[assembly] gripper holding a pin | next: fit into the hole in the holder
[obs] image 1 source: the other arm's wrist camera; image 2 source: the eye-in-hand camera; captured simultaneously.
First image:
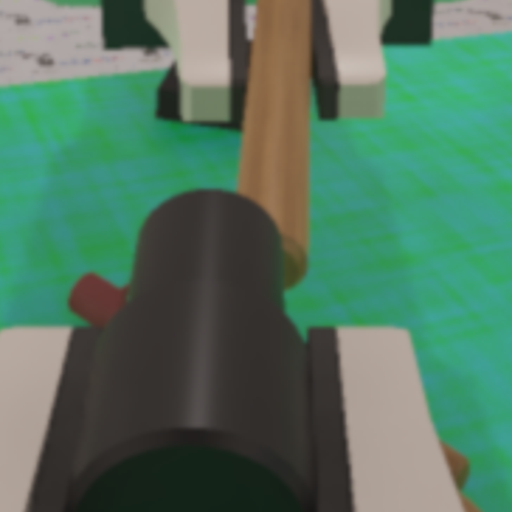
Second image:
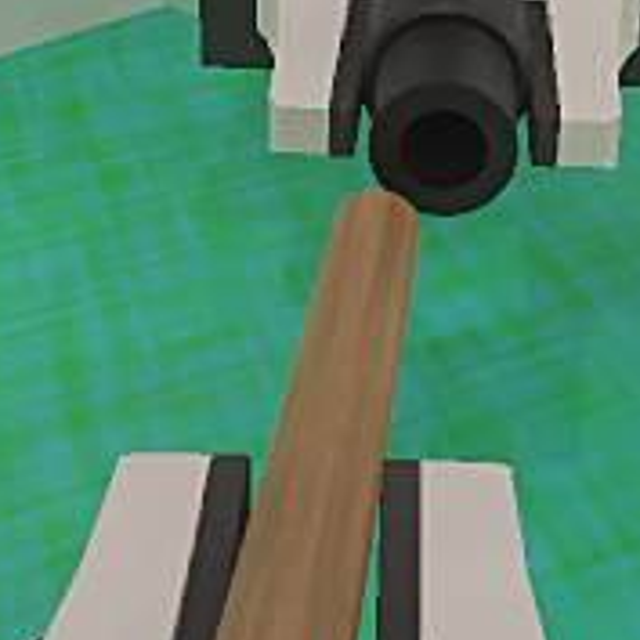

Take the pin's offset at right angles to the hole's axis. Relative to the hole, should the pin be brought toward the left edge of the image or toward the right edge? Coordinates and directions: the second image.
It should be brought toward the right edge.
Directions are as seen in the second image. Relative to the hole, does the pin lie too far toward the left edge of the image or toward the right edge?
It lies too far toward the left edge.
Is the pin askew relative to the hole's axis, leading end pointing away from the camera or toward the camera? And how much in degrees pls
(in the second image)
away, 2.5°
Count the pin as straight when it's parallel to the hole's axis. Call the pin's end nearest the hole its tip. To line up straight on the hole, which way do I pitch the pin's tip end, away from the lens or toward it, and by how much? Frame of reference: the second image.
Toward the lens, 2.5°
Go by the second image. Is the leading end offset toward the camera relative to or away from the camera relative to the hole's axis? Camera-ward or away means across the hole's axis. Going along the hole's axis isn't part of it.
away
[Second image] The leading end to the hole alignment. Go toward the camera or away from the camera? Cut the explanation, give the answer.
toward
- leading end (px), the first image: (268, 269)
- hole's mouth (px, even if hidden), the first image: (209, 250)
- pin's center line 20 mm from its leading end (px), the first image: (276, 123)
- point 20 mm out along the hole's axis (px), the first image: (219, 109)
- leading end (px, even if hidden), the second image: (378, 224)
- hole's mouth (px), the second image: (442, 150)
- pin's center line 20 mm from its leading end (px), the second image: (342, 386)
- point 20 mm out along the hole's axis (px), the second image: (437, 307)
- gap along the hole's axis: 3.3 mm
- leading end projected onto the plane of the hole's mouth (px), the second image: (380, 200)
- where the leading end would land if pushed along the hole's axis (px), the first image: (268, 298)
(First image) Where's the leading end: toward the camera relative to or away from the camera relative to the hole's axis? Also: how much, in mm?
away, 4.4 mm
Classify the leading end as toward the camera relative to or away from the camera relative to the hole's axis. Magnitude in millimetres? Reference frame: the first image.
away, 4.4 mm
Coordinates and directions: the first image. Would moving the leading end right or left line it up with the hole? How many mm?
left, 4.6 mm
